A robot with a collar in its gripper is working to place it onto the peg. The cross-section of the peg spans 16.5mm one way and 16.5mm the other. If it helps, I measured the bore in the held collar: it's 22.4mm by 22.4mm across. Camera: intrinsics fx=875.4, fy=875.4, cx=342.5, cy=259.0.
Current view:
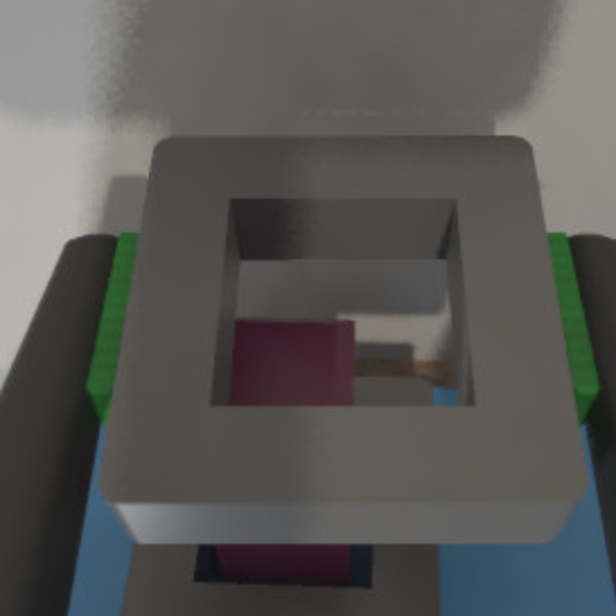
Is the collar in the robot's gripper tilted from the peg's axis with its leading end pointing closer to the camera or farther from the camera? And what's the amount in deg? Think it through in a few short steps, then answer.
If it were straight, the collar would be seen about 34° from end-on
It's seen about 29° from end-on
Its back end leans 34 - 29 = 5° closer to the camera, so its leading end points farther from the camera
Final answer: Farther, 5°
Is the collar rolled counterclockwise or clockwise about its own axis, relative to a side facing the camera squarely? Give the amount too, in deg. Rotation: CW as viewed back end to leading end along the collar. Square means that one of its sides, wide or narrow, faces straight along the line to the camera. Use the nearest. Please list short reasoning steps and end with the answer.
Across its leading end, its midline runs from x=150, y=350 to x=536, y=349
Square to the camera, that would run from x=150, y=352 to x=536, y=348
So it's rolled about 0°
Final answer: 0°
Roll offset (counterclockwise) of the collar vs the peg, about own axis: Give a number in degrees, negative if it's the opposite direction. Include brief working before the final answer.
Across its leading end, its midline runs from x=150, y=350 to x=536, y=349
Matched to the peg, that would run from x=151, y=344 to x=537, y=355
So it's rolled about 2° counterclockwise
Final answer: 2
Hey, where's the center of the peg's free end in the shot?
x=274, y=370
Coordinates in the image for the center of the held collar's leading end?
x=343, y=350
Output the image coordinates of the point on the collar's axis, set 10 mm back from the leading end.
x=342, y=297
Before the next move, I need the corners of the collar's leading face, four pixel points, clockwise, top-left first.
x=171, y=200, x=514, y=199, x=564, y=544, x=122, y=545
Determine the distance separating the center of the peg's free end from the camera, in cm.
9.3 cm
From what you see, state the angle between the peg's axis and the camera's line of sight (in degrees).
33°
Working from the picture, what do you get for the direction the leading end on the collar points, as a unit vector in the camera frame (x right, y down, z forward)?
[0.00, 0.57, 0.82]
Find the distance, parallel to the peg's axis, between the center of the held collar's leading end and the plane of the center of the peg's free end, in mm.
3.8 mm
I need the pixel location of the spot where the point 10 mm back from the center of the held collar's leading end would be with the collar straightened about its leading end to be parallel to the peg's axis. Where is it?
x=343, y=290
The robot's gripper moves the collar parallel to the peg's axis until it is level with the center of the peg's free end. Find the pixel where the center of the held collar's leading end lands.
x=343, y=370
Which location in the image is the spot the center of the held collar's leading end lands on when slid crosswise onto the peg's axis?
x=272, y=350
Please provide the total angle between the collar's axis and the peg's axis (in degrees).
5°
